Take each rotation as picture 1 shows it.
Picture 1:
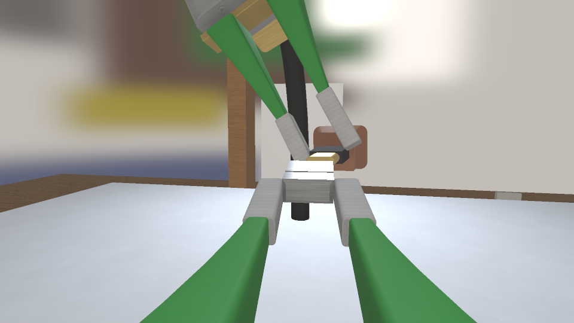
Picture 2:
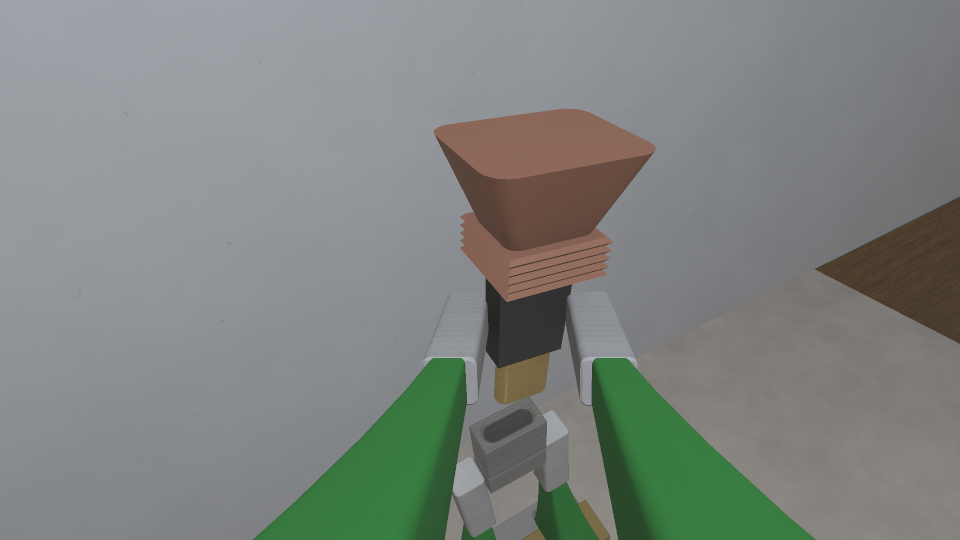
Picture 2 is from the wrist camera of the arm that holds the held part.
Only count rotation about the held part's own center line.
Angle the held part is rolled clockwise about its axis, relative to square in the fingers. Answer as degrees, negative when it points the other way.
29.1
